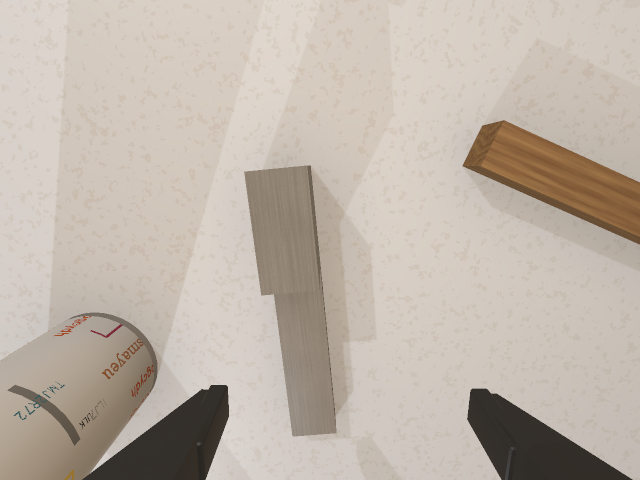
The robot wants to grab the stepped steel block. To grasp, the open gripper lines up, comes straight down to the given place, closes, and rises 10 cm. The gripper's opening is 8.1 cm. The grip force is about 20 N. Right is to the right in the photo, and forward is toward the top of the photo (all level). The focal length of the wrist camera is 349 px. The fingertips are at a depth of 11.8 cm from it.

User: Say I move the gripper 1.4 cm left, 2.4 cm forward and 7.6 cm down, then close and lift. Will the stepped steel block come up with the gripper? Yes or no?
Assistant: Yes

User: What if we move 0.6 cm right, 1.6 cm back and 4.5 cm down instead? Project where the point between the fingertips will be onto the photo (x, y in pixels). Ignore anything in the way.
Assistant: (353, 369)

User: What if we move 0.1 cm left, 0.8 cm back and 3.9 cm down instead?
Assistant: (339, 361)

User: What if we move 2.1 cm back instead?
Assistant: (347, 455)
